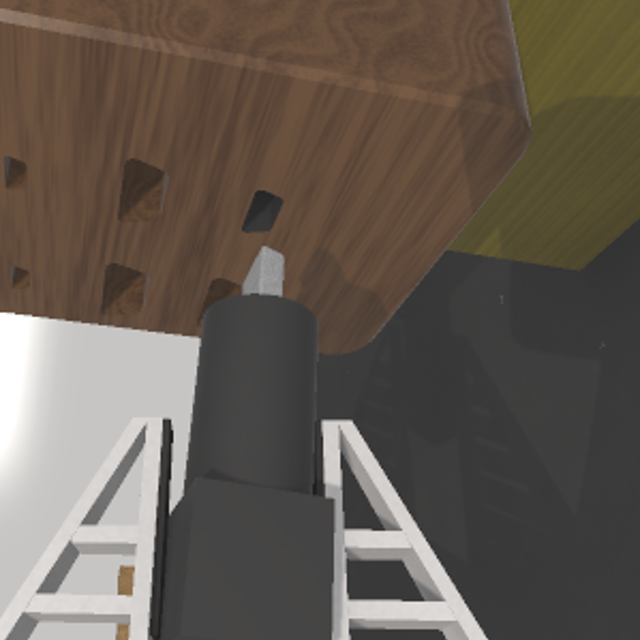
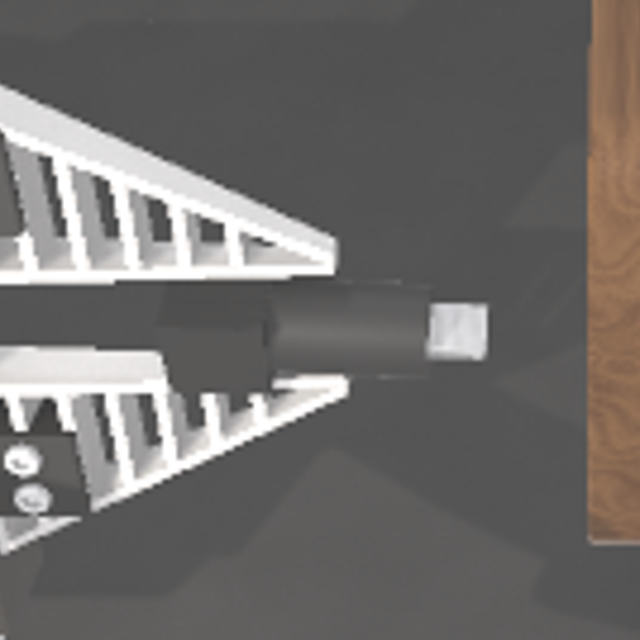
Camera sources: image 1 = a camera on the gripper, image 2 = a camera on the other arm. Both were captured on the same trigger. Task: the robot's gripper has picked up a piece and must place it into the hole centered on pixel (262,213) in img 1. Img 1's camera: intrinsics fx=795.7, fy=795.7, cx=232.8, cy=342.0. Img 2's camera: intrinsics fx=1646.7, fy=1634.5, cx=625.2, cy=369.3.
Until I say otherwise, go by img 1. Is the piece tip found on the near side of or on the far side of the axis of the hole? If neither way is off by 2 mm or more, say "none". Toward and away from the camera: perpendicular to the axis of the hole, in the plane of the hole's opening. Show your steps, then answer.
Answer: Img 1: tip at x=264, y=267, hole at x=262, y=213
Img 2: tip at x=486, y=335, hole at x=589, y=302
Let g be the gap along the axis, d the offset away from img 1's camera, and s the offset to the right in img 1
s ≈ 0.4 mm
In img 1 it looks 7.1 mm out along the axis: 0.8 g + 0.59 d = 7.1
In img 2 it looks 16.1 mm out along the axis: 1.0 g - 0.01 d = 16.1
Solving: g = 16.0 mm, d = -9.7 mm
So: near side

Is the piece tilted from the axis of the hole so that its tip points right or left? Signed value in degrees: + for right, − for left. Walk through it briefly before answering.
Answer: Tip at x=264, y=267
30 mm back along its center line: x=248, y=481
If it were straight, that would be at x=260, y=483
The difference has a component of 11.9 px left
At about 8.52 px/mm, that's 11.9 / 8.52 = 1.4 mm
Its tail end leans asin(1.4 / 30) = 3° that way, so its tip points right
So: +3
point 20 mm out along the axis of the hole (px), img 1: x=260, y=327
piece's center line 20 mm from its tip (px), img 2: x=358, y=329
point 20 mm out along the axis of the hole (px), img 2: x=466, y=300
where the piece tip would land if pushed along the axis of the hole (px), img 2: x=588, y=336
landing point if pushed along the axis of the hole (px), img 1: x=266, y=172

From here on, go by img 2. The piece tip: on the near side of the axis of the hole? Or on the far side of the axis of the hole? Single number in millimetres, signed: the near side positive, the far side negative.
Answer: +8.0

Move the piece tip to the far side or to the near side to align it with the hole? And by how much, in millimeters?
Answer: 8.0 mm to the far side

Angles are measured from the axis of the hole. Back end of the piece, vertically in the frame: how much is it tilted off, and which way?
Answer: 2°, up

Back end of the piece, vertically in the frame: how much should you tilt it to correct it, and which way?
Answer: 2°, down
